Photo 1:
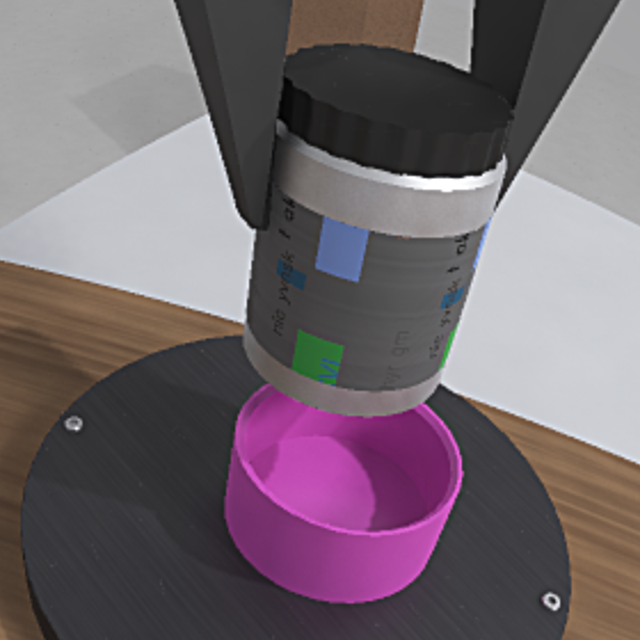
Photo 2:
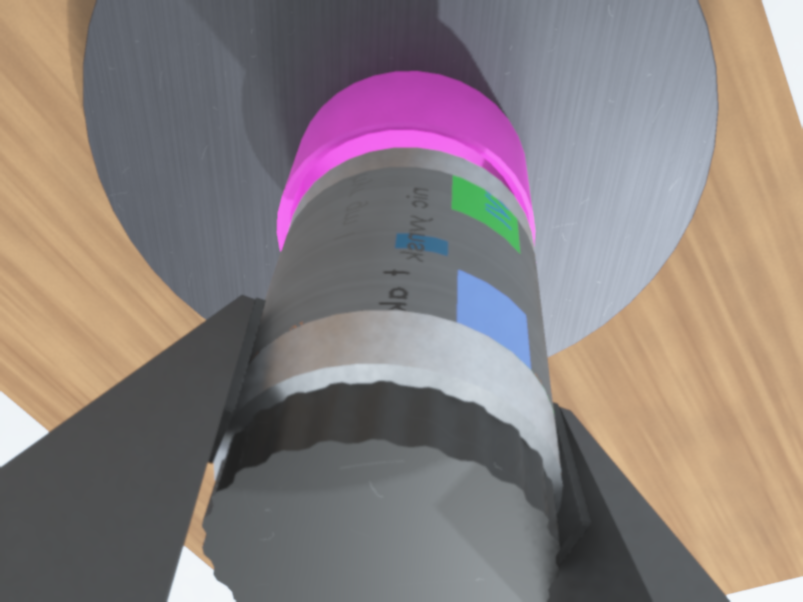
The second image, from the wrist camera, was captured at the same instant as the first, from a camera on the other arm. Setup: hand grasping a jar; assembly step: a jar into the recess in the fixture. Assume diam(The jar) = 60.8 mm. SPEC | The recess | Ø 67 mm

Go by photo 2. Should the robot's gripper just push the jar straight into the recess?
Not yet. Shift the jar 14 mm further from the camera. Then guide it straight in.
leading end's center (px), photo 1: x=342, y=352
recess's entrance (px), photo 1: x=350, y=445
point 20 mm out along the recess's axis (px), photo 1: x=363, y=398
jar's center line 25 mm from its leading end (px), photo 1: x=357, y=286
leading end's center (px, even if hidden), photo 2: x=410, y=254
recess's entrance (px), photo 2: x=405, y=241
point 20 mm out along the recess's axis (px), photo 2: x=401, y=282
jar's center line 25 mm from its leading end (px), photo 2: x=404, y=317
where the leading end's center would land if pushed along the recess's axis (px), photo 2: x=415, y=199
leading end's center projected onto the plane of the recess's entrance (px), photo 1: x=327, y=416
